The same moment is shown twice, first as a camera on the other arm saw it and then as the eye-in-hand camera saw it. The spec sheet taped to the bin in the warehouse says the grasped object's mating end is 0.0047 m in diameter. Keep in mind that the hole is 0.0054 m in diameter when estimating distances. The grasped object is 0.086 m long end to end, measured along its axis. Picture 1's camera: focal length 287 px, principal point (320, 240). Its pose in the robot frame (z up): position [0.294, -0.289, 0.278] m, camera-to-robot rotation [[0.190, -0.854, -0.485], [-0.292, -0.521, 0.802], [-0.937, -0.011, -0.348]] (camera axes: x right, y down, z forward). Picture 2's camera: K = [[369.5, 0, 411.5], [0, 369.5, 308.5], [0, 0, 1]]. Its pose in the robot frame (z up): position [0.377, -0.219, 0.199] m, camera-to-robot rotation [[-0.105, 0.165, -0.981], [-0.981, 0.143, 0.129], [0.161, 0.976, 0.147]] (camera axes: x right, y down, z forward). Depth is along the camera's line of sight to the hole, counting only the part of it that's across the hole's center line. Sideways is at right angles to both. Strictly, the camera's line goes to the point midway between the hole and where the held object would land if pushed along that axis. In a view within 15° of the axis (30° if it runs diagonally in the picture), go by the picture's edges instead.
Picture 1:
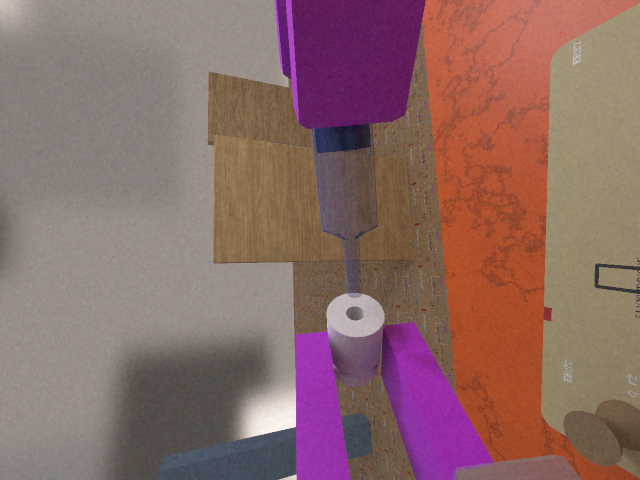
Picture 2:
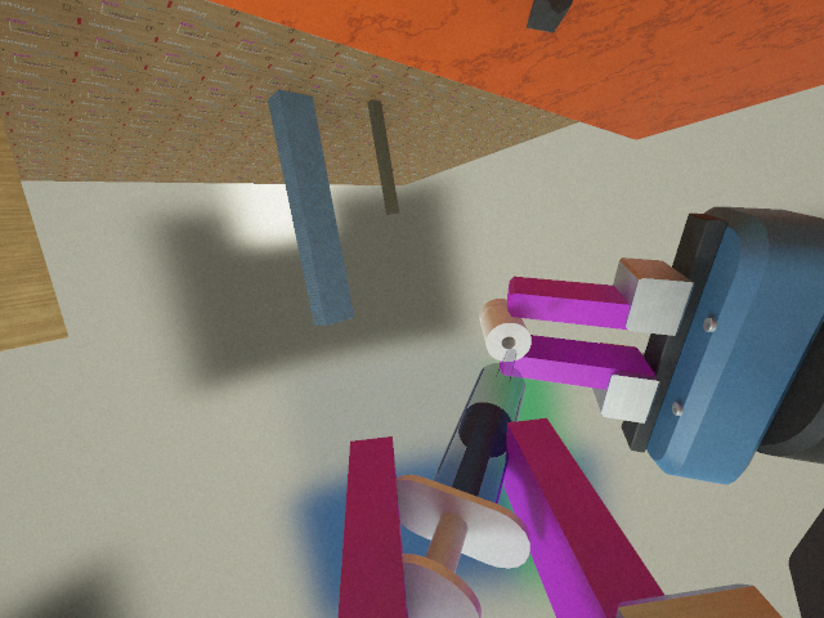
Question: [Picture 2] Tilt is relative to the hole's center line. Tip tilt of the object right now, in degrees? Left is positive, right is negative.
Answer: -18°
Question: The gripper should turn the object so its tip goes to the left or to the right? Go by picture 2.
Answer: So the tip goes to the left.
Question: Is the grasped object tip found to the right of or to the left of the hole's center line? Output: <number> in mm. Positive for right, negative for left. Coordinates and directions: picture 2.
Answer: -0.2
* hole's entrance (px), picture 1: (355, 313)
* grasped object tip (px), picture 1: (355, 294)
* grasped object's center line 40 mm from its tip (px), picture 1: (343, 147)
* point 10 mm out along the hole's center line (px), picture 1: (355, 288)
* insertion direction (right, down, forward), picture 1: [0.05, 0.83, 0.56]
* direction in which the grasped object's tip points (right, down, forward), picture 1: [0.10, 0.96, 0.25]
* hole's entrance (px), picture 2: (508, 342)
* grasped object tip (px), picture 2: (511, 352)
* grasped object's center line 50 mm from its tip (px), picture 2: (478, 449)
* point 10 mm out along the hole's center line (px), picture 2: (513, 356)
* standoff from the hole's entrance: 7.3 mm
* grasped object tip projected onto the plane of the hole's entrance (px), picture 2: (508, 343)
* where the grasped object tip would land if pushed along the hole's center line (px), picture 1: (354, 312)
